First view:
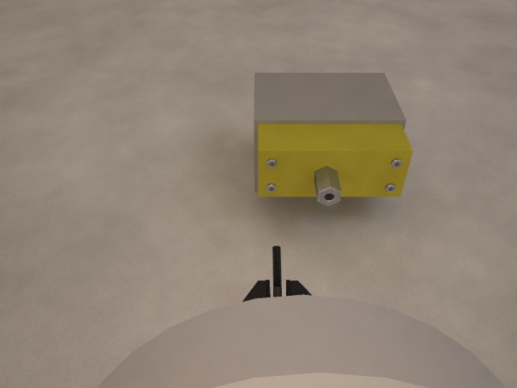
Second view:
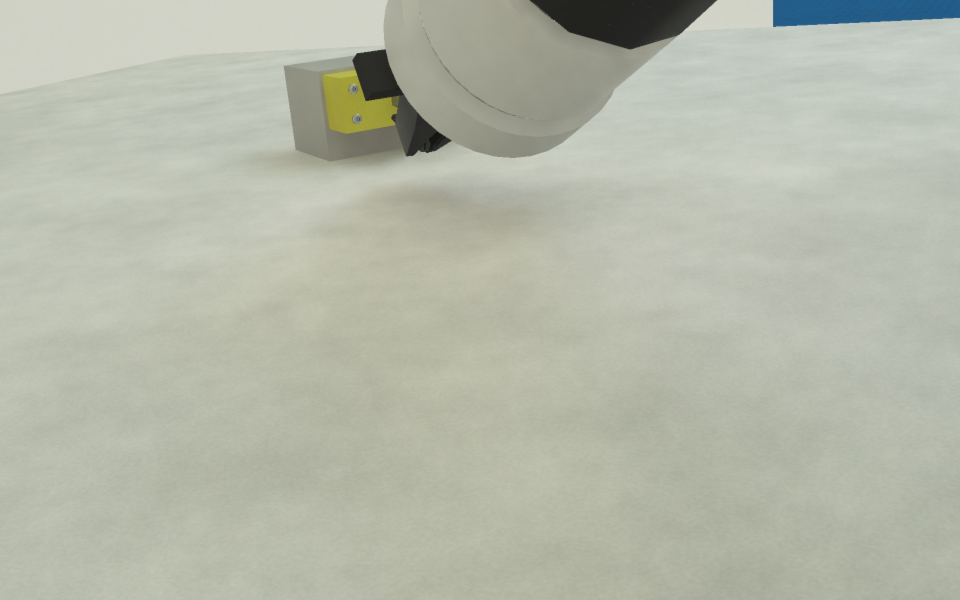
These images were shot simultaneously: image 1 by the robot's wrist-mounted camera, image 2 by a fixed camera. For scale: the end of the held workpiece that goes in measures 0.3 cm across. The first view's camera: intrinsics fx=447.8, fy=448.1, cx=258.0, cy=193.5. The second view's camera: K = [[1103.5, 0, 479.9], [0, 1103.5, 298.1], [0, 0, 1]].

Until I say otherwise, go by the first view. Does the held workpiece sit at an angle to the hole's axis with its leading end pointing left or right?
Right

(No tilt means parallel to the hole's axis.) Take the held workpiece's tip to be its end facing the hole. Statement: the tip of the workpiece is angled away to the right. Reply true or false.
true

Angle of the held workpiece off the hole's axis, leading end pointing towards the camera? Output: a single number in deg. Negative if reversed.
19

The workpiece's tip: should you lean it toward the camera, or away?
away

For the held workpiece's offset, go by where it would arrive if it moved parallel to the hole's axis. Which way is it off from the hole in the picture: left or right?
Left

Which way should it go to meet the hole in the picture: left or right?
Right
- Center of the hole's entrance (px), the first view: [329, 197]
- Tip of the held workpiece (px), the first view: [276, 247]
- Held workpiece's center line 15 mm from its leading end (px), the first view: [277, 289]
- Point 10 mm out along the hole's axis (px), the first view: [332, 215]
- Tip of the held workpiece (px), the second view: [394, 117]
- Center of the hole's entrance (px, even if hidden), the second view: [414, 100]
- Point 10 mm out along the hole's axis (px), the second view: [424, 102]
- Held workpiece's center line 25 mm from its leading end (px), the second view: [422, 143]
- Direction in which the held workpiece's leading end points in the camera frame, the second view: [-0.49, -0.53, 0.69]
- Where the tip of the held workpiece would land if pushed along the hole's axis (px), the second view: [369, 111]
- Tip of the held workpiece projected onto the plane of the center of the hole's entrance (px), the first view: [274, 200]

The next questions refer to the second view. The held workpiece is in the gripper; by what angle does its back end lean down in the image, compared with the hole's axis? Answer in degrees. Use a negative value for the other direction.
18
